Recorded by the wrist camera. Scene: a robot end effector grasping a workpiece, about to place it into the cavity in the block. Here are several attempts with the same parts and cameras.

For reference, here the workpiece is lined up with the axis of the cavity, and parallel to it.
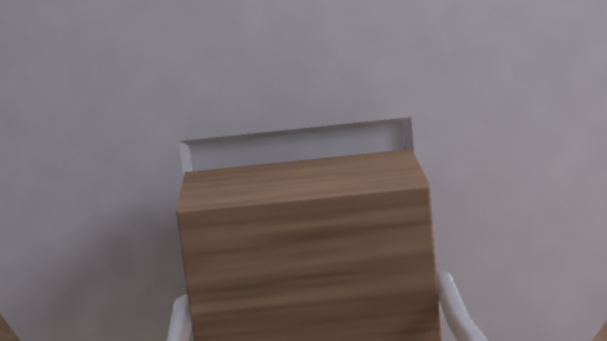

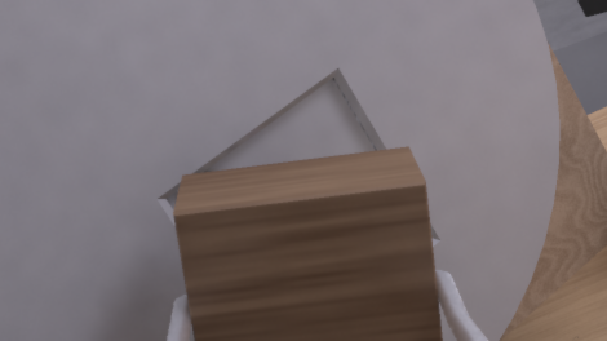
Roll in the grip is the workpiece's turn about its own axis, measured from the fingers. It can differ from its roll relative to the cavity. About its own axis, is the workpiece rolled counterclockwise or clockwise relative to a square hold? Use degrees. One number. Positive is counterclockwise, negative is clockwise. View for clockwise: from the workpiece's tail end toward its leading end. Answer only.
1.4
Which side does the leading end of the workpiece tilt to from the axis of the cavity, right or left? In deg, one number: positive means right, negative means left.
18.6
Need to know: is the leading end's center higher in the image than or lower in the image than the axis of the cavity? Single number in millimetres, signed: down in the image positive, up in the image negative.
5
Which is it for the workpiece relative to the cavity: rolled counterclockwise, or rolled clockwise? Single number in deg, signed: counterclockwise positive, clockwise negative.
-22.8
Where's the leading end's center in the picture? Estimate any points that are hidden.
(309, 264)
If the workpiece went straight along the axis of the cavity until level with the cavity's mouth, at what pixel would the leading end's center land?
(282, 241)

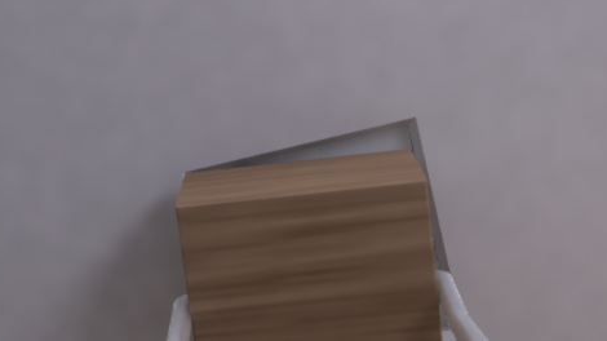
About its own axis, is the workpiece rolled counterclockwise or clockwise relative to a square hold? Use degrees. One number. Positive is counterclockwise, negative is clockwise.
0.5
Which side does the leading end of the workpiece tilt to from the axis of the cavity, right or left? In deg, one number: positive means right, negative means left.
2.5
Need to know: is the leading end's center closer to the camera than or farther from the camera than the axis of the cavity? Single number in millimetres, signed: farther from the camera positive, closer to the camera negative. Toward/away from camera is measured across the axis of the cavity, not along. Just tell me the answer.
-1
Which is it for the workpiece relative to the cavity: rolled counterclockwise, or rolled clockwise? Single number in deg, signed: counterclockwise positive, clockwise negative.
-6.6
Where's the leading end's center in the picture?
(309, 266)
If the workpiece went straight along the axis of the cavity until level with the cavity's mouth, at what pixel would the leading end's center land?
(307, 256)

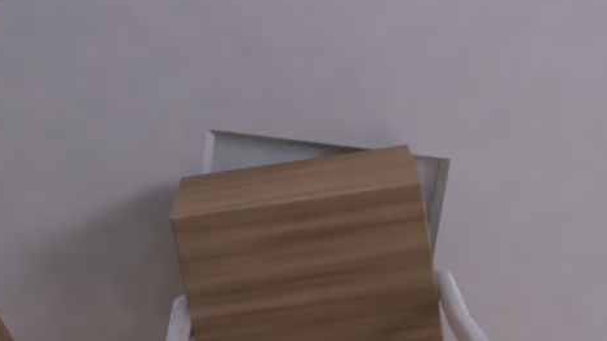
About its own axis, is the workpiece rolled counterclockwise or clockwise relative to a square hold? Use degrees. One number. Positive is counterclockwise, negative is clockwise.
3.1
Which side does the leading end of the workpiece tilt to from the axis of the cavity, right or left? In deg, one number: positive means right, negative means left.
0.7
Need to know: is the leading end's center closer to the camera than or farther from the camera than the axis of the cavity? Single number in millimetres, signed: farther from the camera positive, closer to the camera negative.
0
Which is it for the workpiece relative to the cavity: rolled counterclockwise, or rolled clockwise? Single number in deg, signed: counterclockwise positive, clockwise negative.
16.5
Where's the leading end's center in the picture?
(310, 263)
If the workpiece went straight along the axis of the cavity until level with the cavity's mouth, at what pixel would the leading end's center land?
(309, 256)

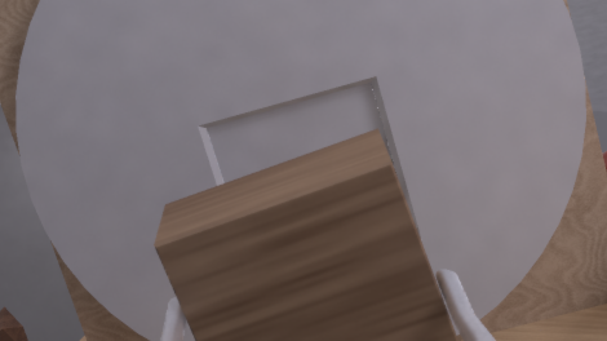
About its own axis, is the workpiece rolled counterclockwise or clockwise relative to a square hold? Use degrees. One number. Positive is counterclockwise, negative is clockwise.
14.5
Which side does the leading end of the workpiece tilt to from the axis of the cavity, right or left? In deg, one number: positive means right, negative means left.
0.0
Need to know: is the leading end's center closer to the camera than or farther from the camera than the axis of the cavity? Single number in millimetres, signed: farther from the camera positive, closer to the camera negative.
-9
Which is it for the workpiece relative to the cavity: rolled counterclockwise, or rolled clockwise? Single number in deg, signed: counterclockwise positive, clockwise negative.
4.5
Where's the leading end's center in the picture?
(309, 264)
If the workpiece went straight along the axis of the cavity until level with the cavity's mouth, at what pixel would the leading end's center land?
(298, 161)

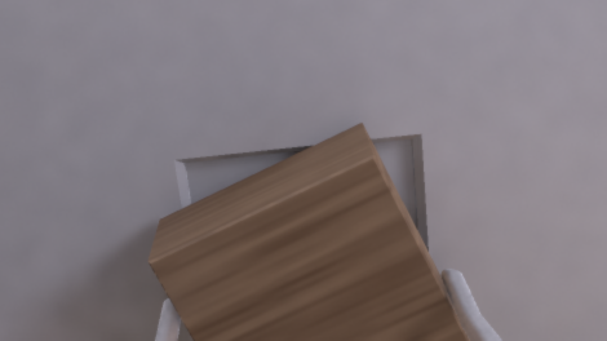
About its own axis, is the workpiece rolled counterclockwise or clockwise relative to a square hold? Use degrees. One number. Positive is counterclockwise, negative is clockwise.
20.7
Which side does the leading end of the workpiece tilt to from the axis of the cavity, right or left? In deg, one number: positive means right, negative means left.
0.3
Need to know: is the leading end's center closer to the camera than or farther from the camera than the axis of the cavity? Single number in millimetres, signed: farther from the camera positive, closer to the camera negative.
0
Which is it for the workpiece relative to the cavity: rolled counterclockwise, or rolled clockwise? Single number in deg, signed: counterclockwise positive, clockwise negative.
20.7
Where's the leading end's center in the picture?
(310, 264)
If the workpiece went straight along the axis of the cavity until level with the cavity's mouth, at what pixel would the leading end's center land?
(308, 253)

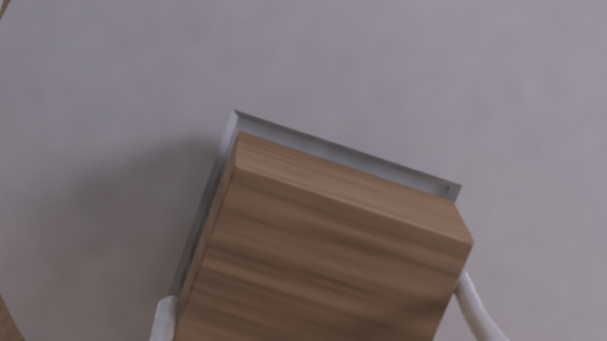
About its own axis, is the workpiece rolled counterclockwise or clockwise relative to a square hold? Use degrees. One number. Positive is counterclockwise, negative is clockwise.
-25.3
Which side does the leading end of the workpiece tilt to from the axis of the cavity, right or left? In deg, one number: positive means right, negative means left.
0.0
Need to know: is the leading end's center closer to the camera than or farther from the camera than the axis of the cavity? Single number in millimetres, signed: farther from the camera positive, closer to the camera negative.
0
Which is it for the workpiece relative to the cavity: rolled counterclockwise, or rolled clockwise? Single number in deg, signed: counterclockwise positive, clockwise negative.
0.0
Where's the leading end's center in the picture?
(308, 264)
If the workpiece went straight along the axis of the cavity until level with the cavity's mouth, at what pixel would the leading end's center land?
(307, 253)

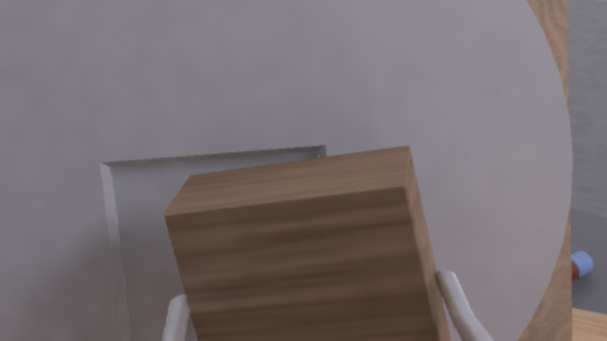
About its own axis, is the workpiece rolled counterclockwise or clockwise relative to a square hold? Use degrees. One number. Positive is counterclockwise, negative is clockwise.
7.0
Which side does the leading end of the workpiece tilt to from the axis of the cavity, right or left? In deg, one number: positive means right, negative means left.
12.2
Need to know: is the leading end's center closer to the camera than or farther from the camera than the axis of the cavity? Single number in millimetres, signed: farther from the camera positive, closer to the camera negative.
-8
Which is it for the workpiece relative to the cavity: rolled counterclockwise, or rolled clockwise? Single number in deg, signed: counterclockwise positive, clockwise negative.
8.5
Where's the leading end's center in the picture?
(320, 263)
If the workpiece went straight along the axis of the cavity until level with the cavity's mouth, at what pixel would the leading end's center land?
(316, 228)
